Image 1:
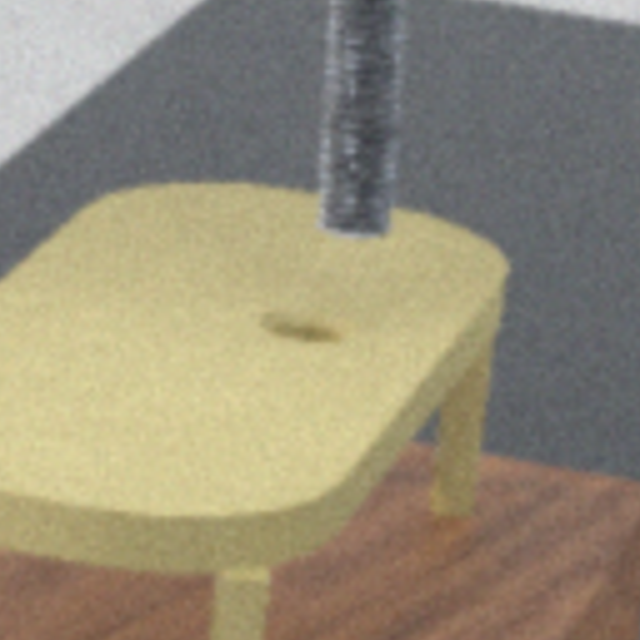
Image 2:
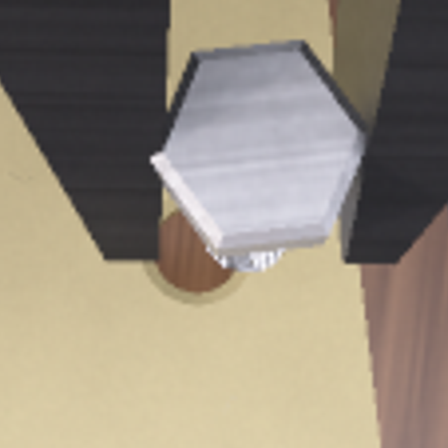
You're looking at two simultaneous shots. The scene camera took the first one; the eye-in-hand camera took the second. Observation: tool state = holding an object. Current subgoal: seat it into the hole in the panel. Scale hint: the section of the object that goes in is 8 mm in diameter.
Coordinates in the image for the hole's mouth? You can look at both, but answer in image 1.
[307, 325]
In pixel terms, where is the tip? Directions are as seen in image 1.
[354, 229]
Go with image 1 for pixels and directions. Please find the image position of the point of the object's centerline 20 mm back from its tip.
[365, 44]
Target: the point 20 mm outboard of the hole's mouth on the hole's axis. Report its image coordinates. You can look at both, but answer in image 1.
[326, 144]
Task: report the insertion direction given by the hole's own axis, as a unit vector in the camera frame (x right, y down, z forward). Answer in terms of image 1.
[-0.11, 0.94, 0.33]
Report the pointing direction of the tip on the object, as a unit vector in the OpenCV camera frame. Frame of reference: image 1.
[-0.06, 0.94, 0.32]
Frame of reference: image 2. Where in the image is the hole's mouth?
[197, 247]
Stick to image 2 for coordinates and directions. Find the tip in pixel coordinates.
[246, 228]
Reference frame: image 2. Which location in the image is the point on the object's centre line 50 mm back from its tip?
[259, 152]
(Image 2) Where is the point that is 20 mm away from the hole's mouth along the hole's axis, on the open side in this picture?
[207, 224]
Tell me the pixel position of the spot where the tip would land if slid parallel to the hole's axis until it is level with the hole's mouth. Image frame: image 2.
[238, 241]
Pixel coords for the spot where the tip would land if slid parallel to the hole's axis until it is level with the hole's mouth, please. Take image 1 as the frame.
[343, 331]
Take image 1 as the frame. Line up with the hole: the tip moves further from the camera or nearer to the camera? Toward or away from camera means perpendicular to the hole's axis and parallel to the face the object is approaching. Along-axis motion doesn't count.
Further
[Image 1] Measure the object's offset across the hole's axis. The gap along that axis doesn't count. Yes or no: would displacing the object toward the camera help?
No
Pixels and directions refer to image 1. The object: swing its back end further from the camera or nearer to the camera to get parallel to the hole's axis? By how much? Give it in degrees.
Nearer, 0.3 degrees
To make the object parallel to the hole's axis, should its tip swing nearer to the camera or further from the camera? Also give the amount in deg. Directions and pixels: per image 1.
Further, 0.3 degrees
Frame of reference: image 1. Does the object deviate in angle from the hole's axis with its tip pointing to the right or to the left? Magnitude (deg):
Right, 2.8 degrees
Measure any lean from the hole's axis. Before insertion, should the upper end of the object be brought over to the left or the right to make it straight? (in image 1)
right
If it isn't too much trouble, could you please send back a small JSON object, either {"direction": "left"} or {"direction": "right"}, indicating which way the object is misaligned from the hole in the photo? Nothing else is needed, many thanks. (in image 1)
{"direction": "right"}
